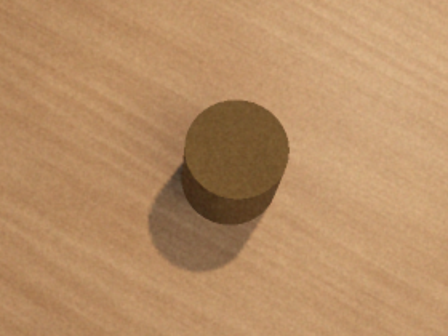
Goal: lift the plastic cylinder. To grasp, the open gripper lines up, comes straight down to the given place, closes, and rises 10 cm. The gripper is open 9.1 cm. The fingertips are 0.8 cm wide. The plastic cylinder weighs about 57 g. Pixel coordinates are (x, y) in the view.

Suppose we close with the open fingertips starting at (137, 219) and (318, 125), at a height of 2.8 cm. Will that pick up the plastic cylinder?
Yes.
